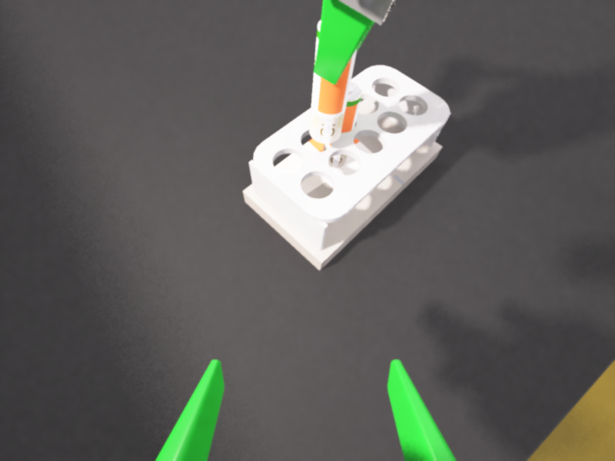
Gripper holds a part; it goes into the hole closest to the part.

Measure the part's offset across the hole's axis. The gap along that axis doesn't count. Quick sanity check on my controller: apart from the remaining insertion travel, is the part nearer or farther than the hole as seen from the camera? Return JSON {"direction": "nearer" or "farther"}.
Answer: {"direction": "nearer"}
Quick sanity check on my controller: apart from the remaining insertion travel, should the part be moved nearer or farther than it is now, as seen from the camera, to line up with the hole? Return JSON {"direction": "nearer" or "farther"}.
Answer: {"direction": "farther"}
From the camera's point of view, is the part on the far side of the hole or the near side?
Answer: The near side
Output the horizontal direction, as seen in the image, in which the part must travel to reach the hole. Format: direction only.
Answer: left
